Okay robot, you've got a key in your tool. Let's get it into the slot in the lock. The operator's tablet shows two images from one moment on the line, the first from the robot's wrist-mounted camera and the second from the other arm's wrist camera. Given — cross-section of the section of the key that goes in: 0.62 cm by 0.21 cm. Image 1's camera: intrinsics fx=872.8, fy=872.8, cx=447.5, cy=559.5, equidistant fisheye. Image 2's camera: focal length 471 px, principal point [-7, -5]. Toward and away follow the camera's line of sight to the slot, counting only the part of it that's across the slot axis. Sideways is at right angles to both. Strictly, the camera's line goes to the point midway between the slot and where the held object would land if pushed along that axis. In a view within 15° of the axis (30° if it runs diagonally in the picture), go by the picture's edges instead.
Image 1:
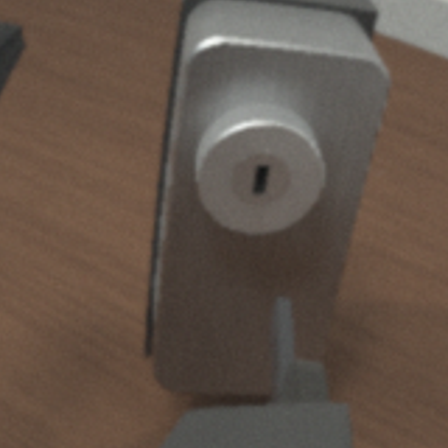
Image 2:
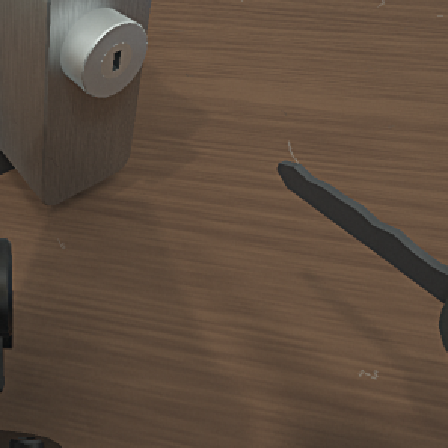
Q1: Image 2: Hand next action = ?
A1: Tilt the key's tail end 6° to the far side, pivoting on its tip. Twist it 3° counterclockwise, as seen from its tail end. Shift the key 0.002 m toward the bottom of the picture and 0.003 m to the far side. Then slide it straight in.
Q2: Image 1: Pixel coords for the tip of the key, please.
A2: [281, 302]
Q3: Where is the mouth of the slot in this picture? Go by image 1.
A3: [260, 180]
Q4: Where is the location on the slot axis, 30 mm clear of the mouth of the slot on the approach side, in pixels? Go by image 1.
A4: [272, 253]
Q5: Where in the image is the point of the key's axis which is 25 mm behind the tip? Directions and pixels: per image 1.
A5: [284, 397]
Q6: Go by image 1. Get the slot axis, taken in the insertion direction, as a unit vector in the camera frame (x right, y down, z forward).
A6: [-0.24, -0.76, 0.60]
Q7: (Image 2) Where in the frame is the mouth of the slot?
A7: [116, 60]
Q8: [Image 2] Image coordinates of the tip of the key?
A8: [280, 165]
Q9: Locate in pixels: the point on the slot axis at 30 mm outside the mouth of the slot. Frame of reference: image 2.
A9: [200, 118]
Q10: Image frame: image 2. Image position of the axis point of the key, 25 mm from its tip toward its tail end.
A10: [419, 262]
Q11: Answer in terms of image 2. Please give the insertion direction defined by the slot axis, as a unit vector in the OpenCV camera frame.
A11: [-0.49, -0.37, 0.79]
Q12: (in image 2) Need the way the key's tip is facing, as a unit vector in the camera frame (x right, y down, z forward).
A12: [-0.41, -0.35, 0.84]
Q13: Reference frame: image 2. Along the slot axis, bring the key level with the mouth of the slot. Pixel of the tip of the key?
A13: [115, 53]
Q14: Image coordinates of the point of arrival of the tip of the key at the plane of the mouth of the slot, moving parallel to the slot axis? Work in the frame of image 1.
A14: [258, 167]
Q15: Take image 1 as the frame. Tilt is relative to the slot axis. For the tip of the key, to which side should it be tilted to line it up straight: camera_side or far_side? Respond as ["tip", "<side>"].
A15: ["tip", "camera_side"]
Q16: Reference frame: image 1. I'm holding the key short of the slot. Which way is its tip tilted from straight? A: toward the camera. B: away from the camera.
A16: B
